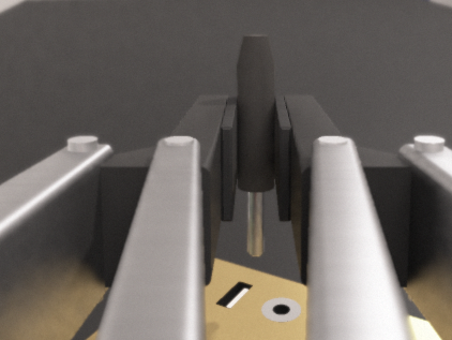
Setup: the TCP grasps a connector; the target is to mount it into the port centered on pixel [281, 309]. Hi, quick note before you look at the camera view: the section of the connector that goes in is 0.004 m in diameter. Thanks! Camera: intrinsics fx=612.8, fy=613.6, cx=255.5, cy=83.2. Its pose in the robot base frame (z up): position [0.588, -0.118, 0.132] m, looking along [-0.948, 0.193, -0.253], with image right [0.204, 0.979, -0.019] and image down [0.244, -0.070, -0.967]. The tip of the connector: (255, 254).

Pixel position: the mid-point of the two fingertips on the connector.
(255, 132)

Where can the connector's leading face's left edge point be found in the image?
(250, 254)

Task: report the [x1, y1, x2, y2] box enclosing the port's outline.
[272, 304, 290, 315]

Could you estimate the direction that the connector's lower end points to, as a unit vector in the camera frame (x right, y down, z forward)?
[0.00, 0.99, 0.15]

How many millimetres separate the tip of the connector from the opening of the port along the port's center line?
15.6 mm

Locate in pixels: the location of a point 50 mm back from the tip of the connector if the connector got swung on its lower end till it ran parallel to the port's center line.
(251, 63)

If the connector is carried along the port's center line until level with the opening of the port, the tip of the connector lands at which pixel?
(257, 307)

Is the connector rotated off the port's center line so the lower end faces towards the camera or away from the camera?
Towards

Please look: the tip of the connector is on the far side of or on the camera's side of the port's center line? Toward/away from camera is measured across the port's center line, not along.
Far side

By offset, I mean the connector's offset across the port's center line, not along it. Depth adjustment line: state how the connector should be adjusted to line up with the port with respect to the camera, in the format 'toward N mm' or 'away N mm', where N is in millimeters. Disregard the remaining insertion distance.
toward 1.1 mm

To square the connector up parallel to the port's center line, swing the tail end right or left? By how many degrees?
Left, 1°

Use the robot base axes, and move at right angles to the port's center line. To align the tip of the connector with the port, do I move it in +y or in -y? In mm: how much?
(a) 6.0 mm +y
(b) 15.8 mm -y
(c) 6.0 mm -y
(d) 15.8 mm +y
a

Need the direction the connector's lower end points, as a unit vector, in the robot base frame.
[0.10, -0.04, -0.99]

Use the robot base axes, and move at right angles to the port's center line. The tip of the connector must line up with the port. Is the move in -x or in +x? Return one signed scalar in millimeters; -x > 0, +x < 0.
-2.4

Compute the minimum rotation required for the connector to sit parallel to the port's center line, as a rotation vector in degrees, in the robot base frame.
[2, 6, 0]

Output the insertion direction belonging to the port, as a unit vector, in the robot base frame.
[0.00, 0.00, -1.00]
